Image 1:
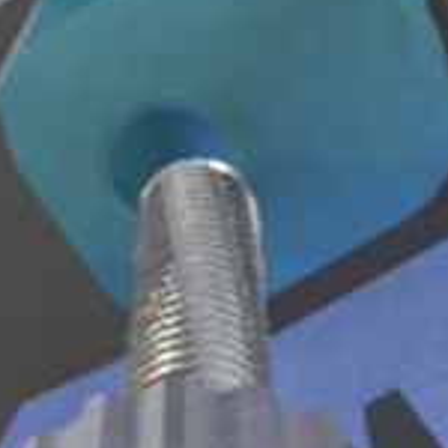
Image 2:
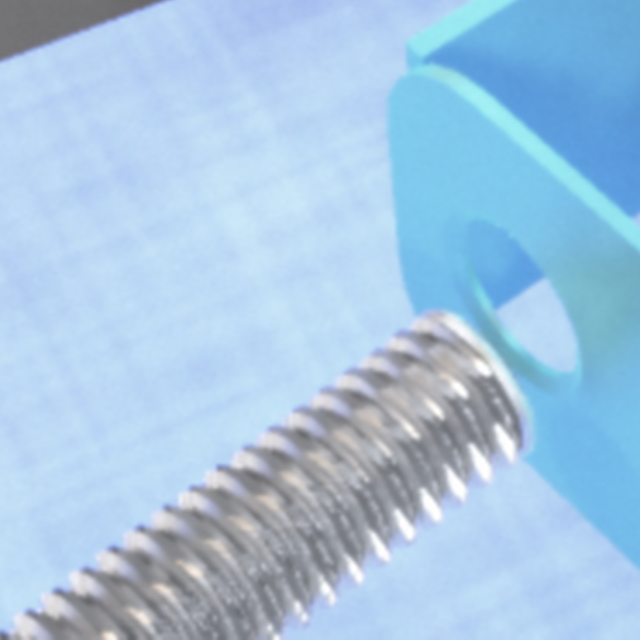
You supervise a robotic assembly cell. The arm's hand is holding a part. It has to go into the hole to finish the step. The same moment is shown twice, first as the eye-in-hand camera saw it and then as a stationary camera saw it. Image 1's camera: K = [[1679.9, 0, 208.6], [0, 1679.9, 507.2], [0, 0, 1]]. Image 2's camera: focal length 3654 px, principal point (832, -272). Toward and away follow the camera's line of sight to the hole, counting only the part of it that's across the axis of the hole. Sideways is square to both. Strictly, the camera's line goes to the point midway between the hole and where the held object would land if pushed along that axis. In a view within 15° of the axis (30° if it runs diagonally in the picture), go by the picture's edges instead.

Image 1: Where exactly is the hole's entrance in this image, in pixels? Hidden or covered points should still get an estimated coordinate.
(168, 170)
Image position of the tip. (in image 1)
(198, 214)
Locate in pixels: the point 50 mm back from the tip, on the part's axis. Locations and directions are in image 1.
(197, 345)
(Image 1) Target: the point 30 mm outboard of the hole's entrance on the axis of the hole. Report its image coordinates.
(156, 238)
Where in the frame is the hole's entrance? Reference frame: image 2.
(510, 302)
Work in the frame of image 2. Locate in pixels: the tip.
(481, 379)
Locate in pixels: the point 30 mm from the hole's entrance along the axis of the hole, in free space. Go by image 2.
(291, 451)
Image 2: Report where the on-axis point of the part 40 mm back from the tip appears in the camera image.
(194, 597)
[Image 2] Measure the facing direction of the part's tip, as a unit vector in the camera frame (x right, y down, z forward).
[0.70, -0.48, 0.52]
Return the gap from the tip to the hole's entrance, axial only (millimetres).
5.7 mm
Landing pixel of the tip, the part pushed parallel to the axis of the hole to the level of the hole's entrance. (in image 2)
(520, 351)
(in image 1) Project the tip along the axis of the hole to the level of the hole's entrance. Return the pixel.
(199, 202)
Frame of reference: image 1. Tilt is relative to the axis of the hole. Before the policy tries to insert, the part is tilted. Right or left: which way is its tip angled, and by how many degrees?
Left, 3 degrees
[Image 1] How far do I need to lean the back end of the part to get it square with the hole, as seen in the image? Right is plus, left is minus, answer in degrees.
-3°
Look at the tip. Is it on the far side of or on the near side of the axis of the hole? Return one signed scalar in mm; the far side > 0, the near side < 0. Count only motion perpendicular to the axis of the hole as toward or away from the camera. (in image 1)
4.6
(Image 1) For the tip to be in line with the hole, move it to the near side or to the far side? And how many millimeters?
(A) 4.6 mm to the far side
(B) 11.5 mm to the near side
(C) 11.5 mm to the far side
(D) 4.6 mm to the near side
D
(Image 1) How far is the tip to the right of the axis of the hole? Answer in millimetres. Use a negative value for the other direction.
5.9
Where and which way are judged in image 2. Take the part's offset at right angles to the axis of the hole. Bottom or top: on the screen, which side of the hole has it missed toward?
bottom
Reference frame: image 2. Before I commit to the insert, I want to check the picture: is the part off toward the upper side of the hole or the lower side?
It's off toward the lower side in the picture.
